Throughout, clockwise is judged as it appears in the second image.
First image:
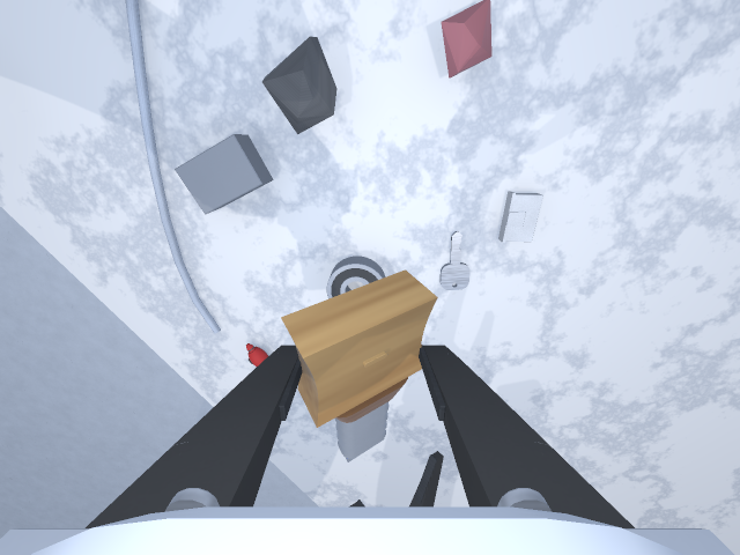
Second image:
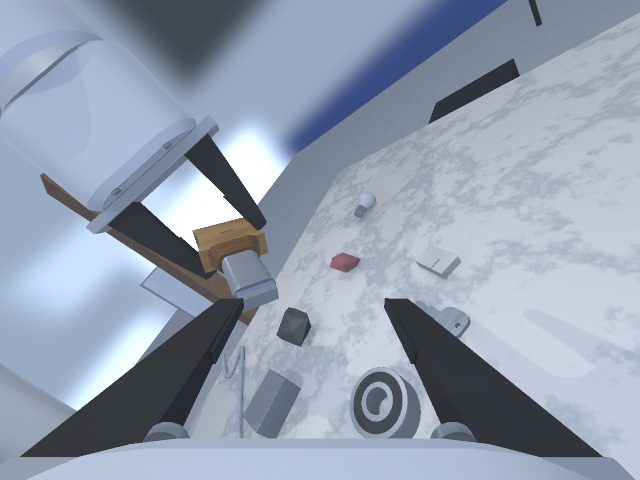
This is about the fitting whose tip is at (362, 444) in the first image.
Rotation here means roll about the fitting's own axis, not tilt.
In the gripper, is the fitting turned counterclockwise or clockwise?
Clockwise
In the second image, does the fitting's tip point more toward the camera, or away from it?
Toward
